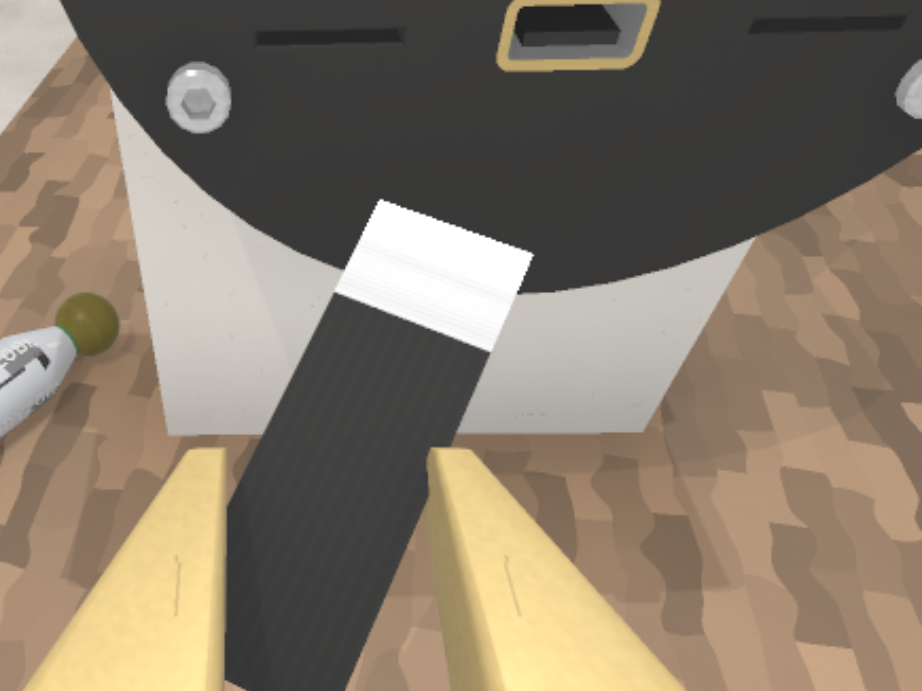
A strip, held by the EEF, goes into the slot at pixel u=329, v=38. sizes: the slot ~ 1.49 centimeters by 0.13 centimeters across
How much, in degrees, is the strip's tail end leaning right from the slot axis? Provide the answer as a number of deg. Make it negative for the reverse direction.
-32
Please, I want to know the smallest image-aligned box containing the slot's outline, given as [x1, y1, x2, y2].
[256, 29, 403, 47]
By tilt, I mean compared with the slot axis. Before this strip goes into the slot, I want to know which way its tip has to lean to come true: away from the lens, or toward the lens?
Away from the lens
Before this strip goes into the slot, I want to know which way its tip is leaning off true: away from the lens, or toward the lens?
Toward the lens
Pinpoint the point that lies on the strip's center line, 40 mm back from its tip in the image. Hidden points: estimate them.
x=258, y=649
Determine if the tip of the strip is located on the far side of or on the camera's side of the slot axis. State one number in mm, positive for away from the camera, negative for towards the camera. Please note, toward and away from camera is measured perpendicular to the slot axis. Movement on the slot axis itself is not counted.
9.4
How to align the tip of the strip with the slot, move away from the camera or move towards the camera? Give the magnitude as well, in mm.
towards, 9.4 mm
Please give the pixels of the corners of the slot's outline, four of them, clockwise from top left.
x=256, y=33, x=403, y=29, x=401, y=43, x=256, y=47
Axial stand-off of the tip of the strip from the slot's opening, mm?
23.7 mm
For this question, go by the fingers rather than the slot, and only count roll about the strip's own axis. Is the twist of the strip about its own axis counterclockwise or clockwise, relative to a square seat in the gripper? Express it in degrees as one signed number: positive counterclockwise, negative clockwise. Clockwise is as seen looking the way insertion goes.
5
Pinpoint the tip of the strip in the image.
x=454, y=228
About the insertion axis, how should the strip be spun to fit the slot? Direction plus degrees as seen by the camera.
CCW 3°
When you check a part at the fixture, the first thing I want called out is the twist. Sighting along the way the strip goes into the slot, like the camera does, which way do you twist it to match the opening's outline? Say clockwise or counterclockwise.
counterclockwise
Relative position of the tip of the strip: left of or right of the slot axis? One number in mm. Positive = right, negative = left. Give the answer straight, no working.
7.6
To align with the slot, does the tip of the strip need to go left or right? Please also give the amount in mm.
left, 7.6 mm
